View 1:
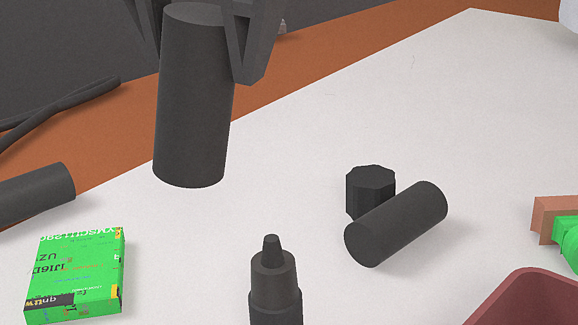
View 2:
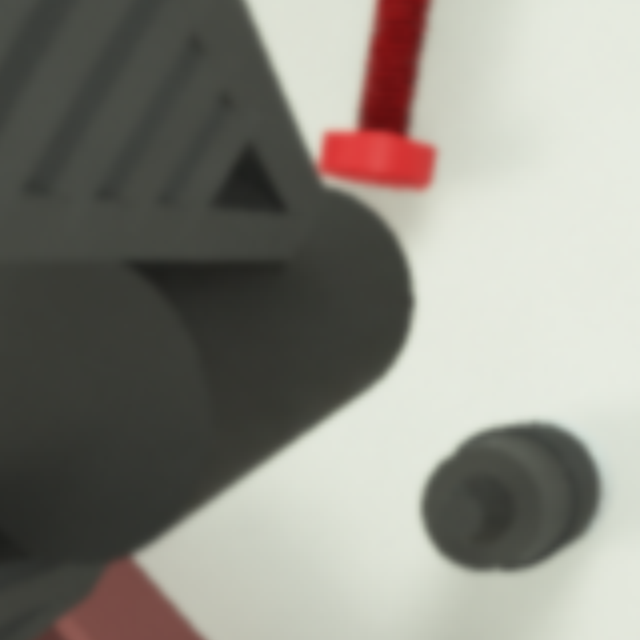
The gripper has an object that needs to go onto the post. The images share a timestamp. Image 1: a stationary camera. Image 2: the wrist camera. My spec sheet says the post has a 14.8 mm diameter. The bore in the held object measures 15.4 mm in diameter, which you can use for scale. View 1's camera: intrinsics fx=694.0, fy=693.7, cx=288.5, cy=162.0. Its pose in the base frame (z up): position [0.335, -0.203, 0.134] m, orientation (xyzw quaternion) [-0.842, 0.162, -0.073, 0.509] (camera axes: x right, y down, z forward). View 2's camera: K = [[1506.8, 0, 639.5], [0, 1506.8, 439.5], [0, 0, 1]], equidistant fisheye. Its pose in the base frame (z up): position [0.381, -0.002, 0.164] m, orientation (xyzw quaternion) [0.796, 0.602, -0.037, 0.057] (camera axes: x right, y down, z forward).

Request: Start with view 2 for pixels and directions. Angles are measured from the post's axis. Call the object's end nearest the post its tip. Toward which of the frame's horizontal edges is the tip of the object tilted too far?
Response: Toward the top edge
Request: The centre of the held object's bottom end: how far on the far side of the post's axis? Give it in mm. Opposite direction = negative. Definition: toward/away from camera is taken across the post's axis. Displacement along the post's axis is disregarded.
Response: 4.1
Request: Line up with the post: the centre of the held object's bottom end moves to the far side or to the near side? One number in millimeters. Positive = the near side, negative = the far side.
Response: 4.1
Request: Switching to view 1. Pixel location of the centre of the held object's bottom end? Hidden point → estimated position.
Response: (188, 171)
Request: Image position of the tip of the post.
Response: (271, 238)
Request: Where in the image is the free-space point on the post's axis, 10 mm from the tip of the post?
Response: (269, 209)
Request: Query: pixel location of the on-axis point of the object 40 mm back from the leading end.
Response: (202, 24)
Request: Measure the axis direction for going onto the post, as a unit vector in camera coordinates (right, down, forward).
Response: [0.04, 0.88, 0.47]
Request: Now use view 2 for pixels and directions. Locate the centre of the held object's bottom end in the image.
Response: (307, 295)
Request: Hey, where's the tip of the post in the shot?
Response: (461, 516)
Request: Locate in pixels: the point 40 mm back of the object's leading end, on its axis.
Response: (83, 396)
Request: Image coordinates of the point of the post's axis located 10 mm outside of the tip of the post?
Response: (435, 526)
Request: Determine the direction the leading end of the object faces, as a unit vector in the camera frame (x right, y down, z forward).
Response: [0.12, -0.24, 0.96]
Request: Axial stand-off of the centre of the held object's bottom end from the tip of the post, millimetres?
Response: 27.6 mm
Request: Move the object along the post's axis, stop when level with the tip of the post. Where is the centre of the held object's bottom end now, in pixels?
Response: (400, 308)
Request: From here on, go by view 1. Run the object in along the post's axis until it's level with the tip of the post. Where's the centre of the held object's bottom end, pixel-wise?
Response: (199, 256)
